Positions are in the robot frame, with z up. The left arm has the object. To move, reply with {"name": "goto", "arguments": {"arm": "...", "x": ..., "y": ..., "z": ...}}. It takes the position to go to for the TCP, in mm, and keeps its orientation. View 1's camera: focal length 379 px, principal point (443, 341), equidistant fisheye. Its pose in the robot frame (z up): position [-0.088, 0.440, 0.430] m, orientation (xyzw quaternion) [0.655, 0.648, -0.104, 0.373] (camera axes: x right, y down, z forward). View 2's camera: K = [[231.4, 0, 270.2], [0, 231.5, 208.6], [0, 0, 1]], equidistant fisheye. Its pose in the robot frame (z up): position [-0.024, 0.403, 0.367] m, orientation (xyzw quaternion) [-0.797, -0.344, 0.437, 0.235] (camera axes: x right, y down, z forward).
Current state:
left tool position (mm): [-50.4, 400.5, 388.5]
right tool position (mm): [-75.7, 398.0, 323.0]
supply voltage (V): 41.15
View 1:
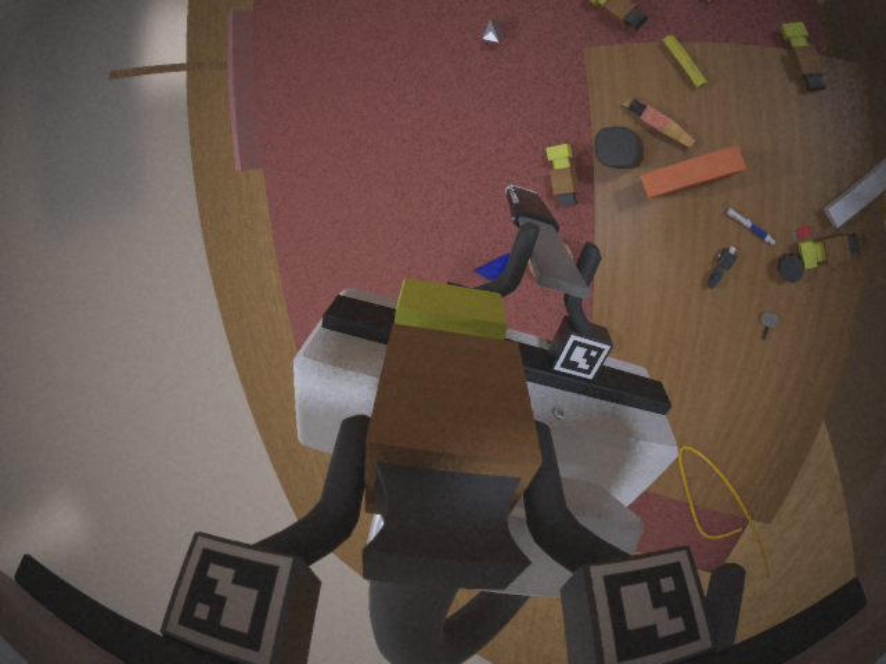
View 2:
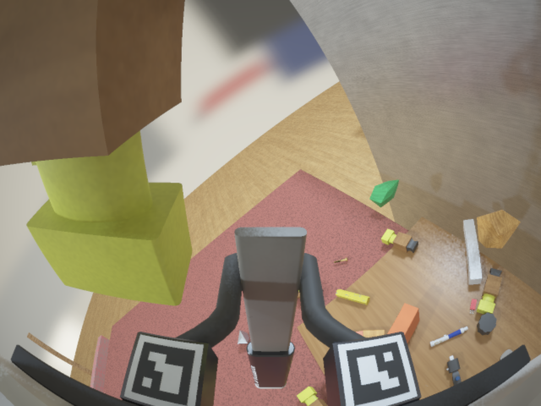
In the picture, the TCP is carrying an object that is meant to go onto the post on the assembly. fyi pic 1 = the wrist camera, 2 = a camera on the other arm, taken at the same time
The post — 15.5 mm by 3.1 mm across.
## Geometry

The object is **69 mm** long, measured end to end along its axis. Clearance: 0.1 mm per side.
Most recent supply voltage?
41.15 V
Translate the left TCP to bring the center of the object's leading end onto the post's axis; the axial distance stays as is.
{"name": "goto", "arguments": {"arm": "left", "x": -52.5, "y": 427.1, "z": 373.2}}
